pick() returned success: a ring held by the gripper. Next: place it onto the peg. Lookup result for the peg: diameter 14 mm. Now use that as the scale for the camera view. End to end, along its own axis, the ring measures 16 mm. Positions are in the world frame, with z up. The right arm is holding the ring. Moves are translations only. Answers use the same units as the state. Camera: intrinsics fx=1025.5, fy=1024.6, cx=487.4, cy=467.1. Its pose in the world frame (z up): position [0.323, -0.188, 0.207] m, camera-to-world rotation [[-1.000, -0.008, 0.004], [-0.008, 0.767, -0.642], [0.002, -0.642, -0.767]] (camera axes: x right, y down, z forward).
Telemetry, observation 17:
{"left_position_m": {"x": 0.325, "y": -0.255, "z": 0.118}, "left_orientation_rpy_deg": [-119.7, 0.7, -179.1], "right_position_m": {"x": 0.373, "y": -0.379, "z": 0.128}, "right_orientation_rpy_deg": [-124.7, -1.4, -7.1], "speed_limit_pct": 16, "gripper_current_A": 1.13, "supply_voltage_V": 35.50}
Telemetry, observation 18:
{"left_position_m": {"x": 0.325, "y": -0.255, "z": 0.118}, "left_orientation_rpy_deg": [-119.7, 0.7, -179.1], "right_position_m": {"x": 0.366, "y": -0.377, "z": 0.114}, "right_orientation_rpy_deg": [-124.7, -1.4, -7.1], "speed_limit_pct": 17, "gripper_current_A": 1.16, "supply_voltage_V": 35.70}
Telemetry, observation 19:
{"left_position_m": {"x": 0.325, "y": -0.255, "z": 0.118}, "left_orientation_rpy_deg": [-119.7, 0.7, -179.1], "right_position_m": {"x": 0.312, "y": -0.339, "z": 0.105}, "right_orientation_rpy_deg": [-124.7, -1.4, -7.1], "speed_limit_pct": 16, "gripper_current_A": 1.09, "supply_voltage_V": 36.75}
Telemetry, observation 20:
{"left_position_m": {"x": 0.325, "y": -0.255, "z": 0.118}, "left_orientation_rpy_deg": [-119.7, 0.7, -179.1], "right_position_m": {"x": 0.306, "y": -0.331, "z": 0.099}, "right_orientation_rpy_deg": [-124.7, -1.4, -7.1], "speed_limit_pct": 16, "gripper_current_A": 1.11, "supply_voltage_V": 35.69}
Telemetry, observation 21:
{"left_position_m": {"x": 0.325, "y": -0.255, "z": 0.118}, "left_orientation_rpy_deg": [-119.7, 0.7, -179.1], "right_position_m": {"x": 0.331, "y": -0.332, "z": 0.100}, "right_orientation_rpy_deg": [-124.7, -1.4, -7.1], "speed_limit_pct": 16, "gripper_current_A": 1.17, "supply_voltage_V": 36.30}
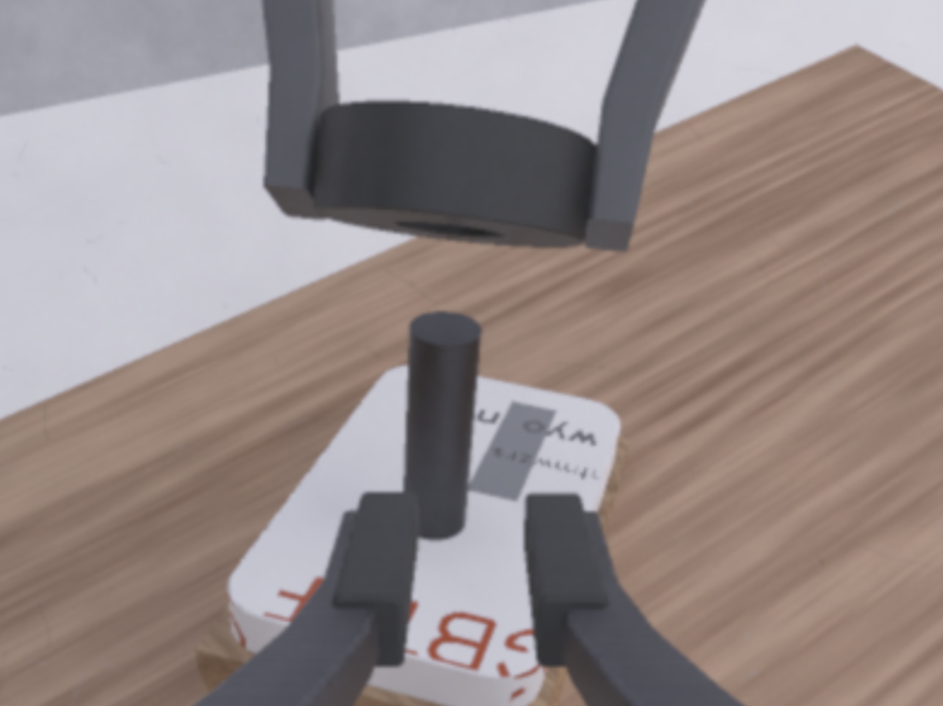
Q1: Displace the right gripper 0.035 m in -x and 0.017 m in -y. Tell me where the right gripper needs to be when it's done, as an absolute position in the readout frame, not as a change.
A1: {"x": 0.296, "y": -0.349, "z": 0.100}

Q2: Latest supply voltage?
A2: 36.30 V

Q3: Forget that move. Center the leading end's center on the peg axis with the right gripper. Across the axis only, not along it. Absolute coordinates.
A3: {"x": 0.331, "y": -0.341, "z": 0.098}
